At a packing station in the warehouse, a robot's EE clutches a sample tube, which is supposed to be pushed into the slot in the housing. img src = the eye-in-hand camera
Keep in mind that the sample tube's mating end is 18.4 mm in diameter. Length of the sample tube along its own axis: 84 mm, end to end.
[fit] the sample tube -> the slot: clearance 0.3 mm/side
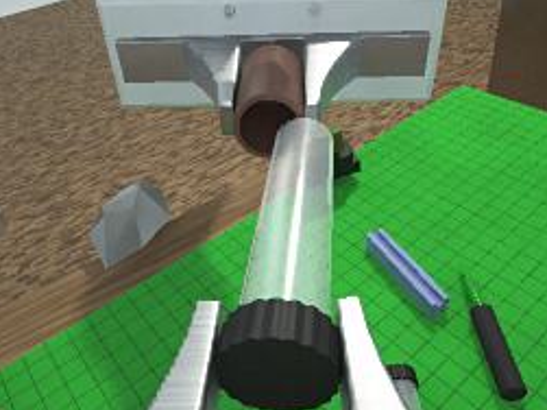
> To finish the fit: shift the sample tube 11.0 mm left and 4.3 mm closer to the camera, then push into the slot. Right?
No. Tilt the sample tube's back end 5 degrees right, pivoting on its tip. Then make that move, and guide it straight in.
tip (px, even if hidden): (304, 142)
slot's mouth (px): (269, 128)
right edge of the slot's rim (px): (299, 127)
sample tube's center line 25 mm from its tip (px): (299, 188)
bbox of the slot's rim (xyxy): [239, 100, 299, 153]
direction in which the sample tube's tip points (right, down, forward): [0.09, -0.60, 0.80]
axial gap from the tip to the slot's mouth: 1.9 mm
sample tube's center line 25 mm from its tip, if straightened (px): (307, 188)
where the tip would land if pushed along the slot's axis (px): (304, 140)
